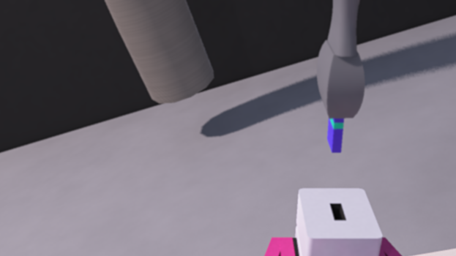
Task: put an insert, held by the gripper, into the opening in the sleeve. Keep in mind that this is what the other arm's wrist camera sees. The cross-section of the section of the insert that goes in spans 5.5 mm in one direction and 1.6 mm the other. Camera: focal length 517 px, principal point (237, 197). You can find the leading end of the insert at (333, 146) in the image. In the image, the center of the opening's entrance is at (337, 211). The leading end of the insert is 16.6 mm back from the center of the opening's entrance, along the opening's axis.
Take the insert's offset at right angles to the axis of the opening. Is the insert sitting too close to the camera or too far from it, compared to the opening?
Too close
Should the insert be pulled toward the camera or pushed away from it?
pushed
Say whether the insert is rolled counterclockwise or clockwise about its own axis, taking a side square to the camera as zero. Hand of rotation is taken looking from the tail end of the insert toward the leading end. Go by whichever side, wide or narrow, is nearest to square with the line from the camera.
Counterclockwise
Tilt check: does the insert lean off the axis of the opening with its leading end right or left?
Right
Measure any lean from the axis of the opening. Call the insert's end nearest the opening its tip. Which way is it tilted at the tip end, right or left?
right
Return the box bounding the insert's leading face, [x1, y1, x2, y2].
[327, 139, 341, 153]
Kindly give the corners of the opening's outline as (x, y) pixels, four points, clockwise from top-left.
(329, 203), (341, 203), (346, 220), (334, 220)
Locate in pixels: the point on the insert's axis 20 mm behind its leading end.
(342, 31)
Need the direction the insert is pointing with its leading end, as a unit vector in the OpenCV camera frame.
[0.03, 0.85, 0.53]
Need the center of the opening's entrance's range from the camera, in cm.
10.6 cm
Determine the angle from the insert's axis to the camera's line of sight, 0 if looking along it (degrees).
64°
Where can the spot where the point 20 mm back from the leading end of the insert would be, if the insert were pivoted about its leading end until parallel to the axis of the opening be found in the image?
(346, 31)
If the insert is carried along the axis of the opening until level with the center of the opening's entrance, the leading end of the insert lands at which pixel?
(325, 222)
